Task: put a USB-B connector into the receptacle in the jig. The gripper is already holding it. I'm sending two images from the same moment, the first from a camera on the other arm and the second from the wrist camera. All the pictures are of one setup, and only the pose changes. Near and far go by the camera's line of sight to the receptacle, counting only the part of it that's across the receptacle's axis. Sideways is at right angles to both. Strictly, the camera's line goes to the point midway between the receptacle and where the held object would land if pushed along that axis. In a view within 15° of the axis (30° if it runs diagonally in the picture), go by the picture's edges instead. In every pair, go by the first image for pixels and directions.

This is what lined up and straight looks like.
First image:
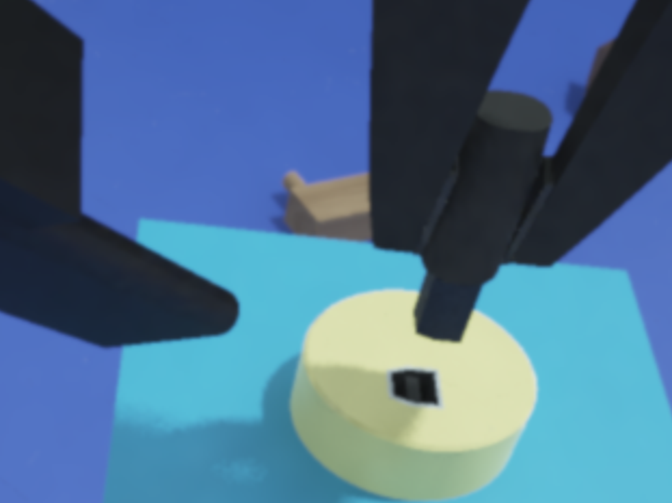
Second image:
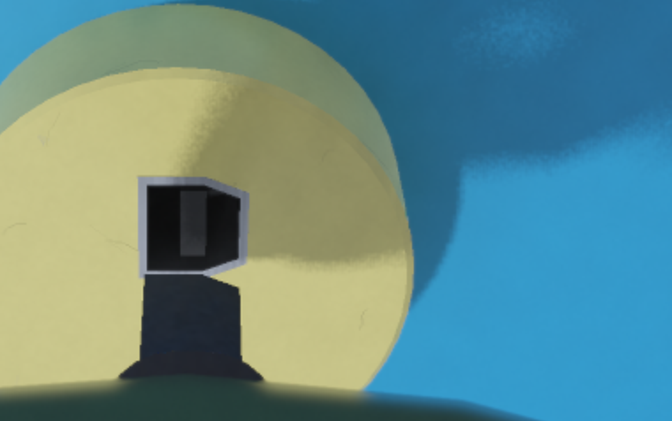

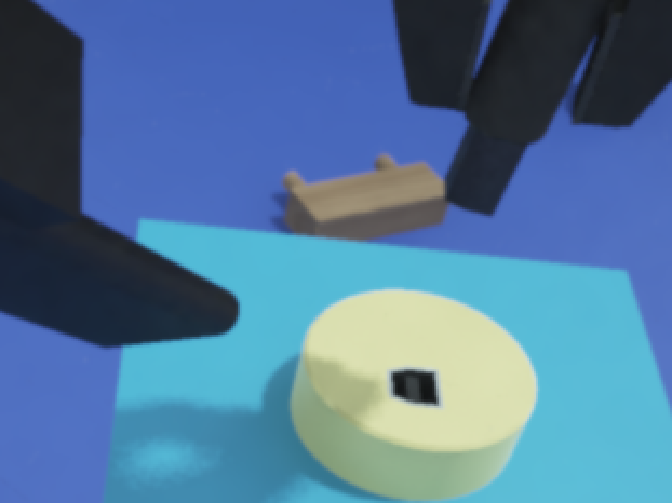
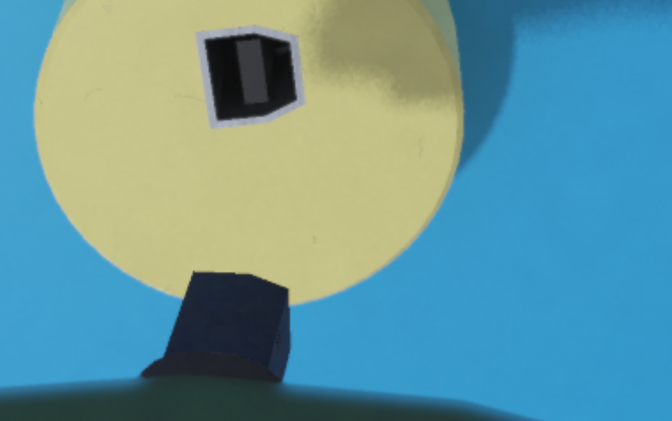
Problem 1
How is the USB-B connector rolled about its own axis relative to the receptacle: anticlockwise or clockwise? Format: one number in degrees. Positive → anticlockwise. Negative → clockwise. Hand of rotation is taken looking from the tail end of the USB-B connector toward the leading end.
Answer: -4.7
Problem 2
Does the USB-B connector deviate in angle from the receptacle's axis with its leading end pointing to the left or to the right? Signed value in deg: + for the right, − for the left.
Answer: -5.7
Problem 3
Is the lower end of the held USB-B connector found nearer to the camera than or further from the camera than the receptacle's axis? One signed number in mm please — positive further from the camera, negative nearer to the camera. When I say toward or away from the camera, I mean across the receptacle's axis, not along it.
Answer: 2.9
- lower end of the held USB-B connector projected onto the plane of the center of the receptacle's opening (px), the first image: x=406, y=372
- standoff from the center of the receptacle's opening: 34.5 mm
